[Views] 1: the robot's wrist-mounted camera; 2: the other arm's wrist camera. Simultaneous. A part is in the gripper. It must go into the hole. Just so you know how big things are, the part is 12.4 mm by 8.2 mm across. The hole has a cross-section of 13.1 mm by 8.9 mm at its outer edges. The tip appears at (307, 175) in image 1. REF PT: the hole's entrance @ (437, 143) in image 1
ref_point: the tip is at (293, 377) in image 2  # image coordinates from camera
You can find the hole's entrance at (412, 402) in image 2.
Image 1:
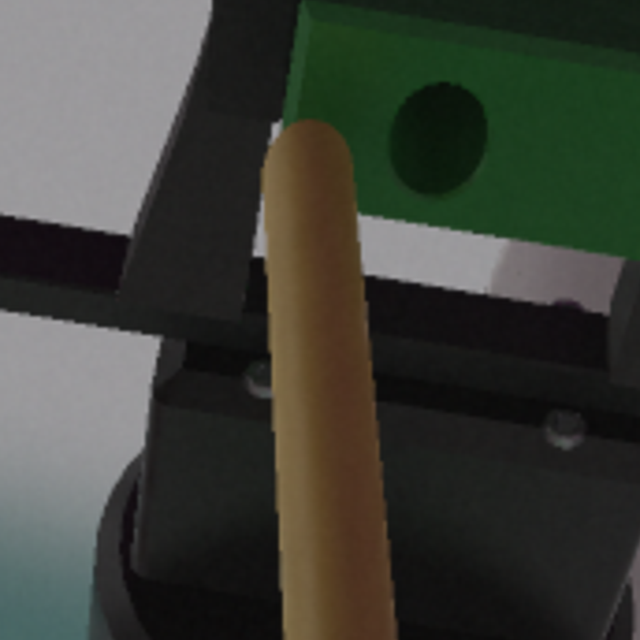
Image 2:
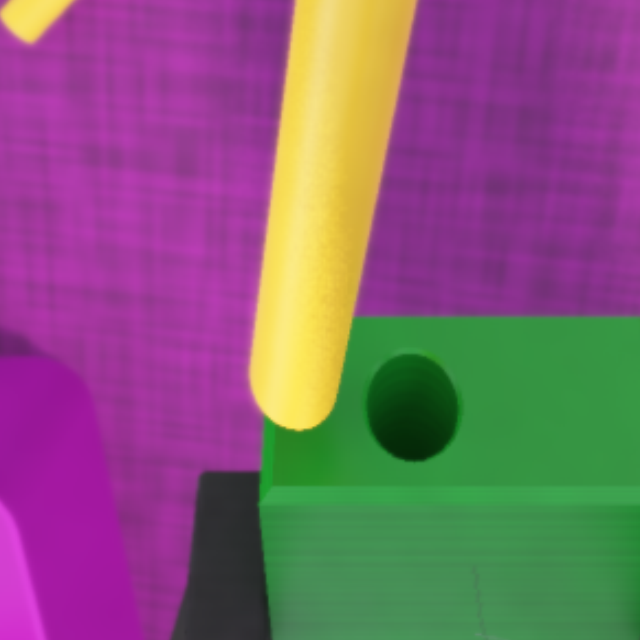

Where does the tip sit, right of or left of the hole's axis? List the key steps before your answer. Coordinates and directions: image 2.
Tip at (293, 377), hole at (412, 402)
Gap along the axis ≈ 5.7 mm
Pushed straight in, it lands at (295, 414)
Its miss has a component of 116.4 px left
Scale that way ≈ 10.4 px/mm
Offset = 116.4 / 10.4 = 11.2 mm
So: Left

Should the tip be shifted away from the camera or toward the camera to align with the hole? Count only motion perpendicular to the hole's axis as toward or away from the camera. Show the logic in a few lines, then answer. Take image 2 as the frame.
Image 2: tip at (293, 377), hole at (412, 402)
Image 1: tip at (307, 175), hole at (437, 143)
Let g be the gap along the axis, d the offset away from image 2's camera, and s the offset to the right in image 2
s ≈ -11.2 mm
In image 2 it looks 1.8 mm out along the axis: 0.62 g + 0.79 d + 0.06 s = 1.8
In image 1 it looks 3.8 mm out along the axis: 0.62 g - 0.78 d + 0.08 s = 3.8
Solving: g = 5.8 mm, d = -1.4 mm
So: Away

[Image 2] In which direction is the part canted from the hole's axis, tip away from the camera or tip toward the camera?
Toward

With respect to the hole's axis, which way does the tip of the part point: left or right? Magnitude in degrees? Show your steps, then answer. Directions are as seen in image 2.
Tip at (293, 377)
30 mm back along its center line: (336, 118)
If it were straight, that would be at (279, 124)
The difference has a component of 56.2 px right
At about 13.23 px/mm, that's 56.2 / 13.23 = 4.2 mm
Its rear end leans asin(4.2 / 30) = 8° that way, so its tip points left
So: Left, 8 degrees

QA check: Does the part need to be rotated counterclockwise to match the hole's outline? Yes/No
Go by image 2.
No
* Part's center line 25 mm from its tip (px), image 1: (321, 365)
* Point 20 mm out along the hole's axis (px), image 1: (422, 290)
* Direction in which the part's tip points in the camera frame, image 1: [-0.01, -0.73, 0.69]
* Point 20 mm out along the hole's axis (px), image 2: (419, 257)
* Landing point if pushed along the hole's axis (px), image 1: (314, 135)

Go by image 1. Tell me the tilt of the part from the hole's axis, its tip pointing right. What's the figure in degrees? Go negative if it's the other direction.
-8

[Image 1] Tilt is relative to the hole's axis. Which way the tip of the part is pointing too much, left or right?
It points too much to the left.

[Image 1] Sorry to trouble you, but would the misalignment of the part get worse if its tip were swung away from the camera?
Yes
